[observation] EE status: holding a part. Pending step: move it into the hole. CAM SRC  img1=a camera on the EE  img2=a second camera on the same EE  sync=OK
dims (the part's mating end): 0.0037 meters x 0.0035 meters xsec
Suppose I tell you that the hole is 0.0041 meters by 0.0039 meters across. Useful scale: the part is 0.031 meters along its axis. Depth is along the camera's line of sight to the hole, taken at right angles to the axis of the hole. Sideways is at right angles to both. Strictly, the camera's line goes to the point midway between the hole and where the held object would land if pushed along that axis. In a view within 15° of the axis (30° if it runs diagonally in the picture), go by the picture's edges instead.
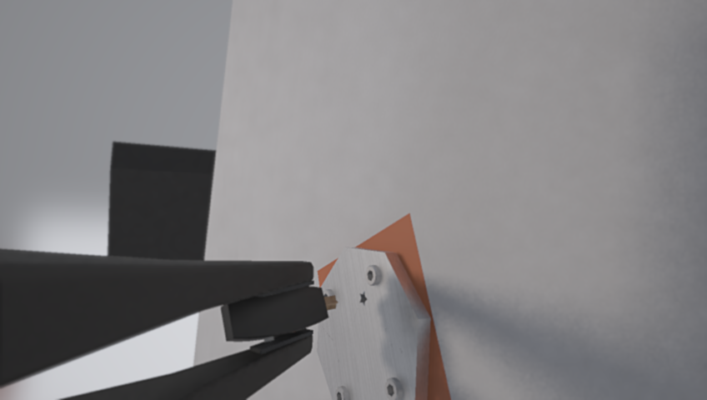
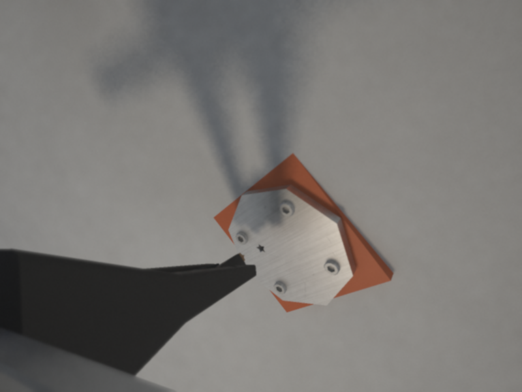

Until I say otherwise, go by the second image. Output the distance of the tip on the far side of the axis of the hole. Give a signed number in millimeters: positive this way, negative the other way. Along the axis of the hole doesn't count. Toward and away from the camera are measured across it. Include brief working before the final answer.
The second image: tip at [241, 256], hole at [260, 248]
The first image: tip at [334, 301], hole at [363, 298]
Let g be the gap along the axis, d the offset away from the second image's camera, and s the offset to the right in the second image
s ≈ -3.1 mm
In the second image it looks 7.6 mm out along the axis: 0.75 g + 0.66 d + 0.01 s = 7.6
In the first image it looks 0.4 mm across the axis (down is positive): -0.93 d + 0.37 s = 0.4
Solving: g = 11.6 mm, d = -1.7 mm
Final answer: -1.7
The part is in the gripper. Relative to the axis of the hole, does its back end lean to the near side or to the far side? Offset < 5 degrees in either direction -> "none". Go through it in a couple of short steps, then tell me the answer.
Tip at [241, 256]
10 mm back along its center line: [227, 269]
If it were straight, that would be at [226, 271]
The difference has a component of 2.1 px to the near side
At about 1.57 px/mm, that's 2.1 / 1.57 = 1.3 mm
Its back end leans asin(1.3 / 10) = 7° that way, so its tip points to the far side
Final answer: near side
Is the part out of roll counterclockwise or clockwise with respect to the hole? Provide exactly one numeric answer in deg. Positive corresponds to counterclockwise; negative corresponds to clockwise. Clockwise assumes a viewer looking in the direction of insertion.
-1
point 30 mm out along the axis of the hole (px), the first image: [266, 303]
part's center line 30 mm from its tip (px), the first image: [230, 321]
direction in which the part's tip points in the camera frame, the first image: [0.79, -0.02, 0.61]
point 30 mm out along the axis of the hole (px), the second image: [216, 294]
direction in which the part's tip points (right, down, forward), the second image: [0.49, -0.31, 0.82]
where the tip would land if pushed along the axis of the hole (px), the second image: [257, 241]
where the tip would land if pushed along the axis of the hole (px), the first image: [369, 299]
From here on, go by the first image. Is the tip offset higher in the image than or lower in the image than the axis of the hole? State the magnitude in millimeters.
lower, 0.4 mm
